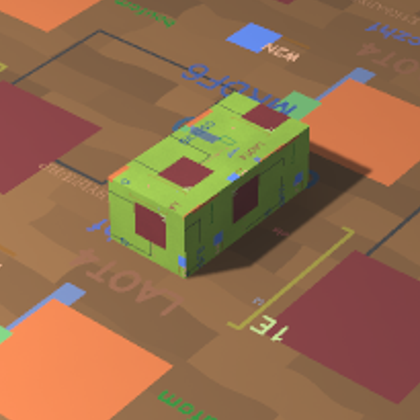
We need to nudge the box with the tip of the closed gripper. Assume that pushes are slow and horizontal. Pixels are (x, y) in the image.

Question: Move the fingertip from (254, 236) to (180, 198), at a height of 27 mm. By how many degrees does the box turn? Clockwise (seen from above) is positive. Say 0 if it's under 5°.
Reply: 25
